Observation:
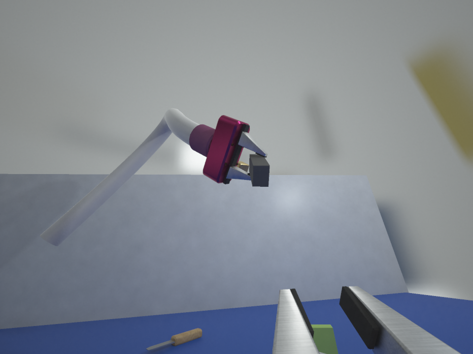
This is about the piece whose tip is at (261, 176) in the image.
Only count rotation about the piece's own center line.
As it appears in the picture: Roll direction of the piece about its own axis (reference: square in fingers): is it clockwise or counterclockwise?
Counterclockwise

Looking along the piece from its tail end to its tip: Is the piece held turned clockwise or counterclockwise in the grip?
Clockwise

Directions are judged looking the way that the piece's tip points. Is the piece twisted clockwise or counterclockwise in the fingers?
Clockwise
